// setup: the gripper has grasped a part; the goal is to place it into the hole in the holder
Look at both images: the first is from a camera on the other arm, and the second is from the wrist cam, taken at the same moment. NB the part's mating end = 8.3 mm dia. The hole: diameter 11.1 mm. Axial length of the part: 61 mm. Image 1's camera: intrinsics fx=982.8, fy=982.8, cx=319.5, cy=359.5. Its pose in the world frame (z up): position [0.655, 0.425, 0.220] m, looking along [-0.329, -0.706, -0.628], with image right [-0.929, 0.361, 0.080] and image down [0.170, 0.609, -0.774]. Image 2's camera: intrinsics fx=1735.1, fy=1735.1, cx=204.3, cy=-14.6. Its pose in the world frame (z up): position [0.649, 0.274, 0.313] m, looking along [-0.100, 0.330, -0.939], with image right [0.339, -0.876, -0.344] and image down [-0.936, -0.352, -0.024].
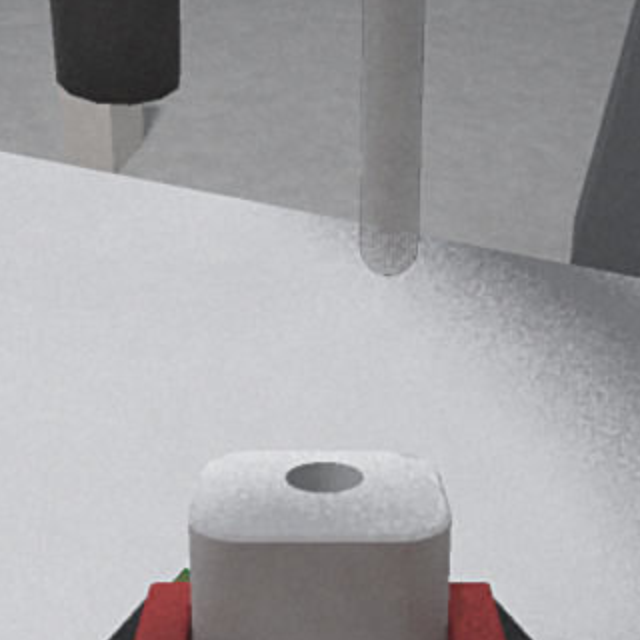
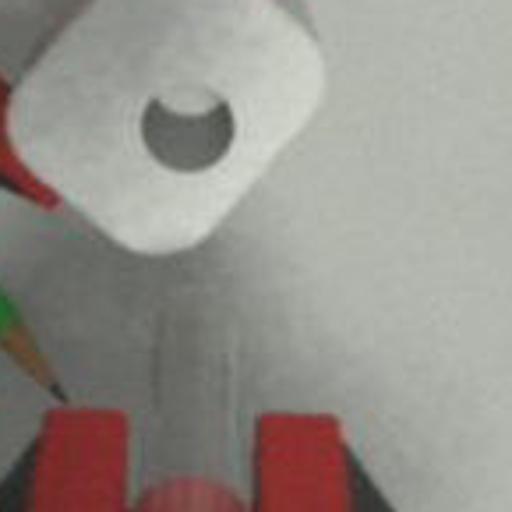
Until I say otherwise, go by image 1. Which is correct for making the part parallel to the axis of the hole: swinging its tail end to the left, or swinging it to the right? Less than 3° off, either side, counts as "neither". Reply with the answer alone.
neither
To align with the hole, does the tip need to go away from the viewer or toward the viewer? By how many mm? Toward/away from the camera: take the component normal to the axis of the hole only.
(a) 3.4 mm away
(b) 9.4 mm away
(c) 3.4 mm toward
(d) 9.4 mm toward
d
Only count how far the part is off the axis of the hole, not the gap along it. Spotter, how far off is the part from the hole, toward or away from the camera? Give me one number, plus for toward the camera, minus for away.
-9.4 mm
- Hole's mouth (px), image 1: [324, 476]
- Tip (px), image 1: [388, 275]
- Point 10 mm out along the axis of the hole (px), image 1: [324, 409]
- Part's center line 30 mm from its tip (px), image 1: [392, 52]
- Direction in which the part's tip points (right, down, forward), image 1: [0.00, 0.96, 0.28]
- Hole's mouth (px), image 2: [187, 127]
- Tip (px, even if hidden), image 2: [193, 313]
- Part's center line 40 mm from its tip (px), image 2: [189, 492]
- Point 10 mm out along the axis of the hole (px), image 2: [186, 150]
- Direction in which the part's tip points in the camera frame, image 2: [0.00, -0.18, 0.98]
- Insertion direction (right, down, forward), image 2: [0.00, -0.18, 0.98]
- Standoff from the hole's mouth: 26.8 mm
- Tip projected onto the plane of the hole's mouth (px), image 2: [195, 231]
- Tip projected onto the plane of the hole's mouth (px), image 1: [384, 452]
